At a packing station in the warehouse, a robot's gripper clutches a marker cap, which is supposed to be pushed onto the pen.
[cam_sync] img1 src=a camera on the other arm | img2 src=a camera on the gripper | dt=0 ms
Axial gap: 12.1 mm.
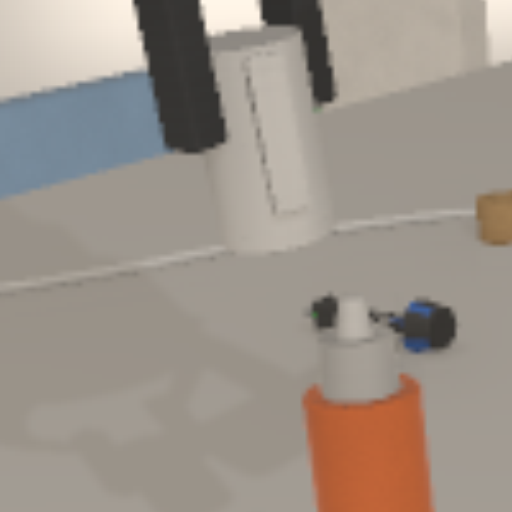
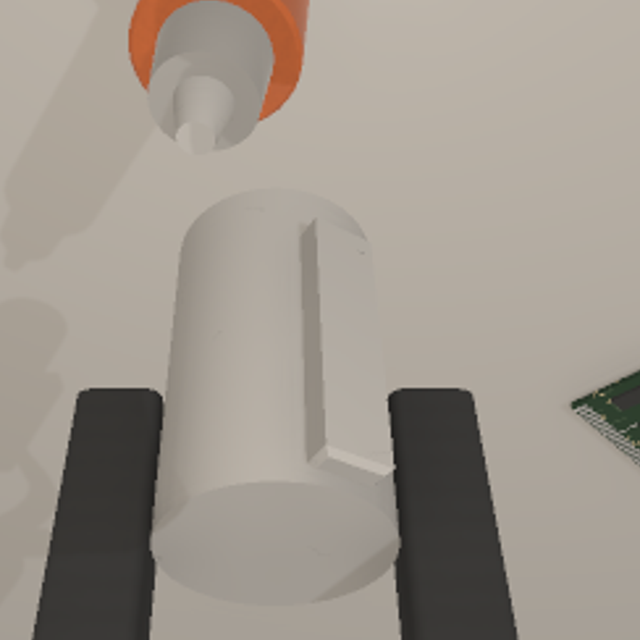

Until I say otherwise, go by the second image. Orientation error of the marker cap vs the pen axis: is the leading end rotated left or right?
left
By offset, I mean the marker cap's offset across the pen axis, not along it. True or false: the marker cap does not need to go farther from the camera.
True
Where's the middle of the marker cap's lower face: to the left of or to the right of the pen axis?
right
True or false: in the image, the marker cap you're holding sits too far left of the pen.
False
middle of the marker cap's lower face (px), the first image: [279, 236]
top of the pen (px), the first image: [350, 297]
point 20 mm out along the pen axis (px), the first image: [336, 178]
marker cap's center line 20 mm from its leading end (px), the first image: [255, 114]
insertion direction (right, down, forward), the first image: [0.07, 0.93, 0.37]
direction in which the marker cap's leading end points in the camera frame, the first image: [0.12, 0.90, 0.42]
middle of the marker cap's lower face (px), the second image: [275, 261]
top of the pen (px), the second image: [195, 138]
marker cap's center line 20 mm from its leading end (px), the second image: [275, 425]
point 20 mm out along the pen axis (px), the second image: [165, 270]
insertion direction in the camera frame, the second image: [0.08, -0.74, 0.66]
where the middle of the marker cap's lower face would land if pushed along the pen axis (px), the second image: [283, 185]
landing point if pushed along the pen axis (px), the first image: [289, 308]
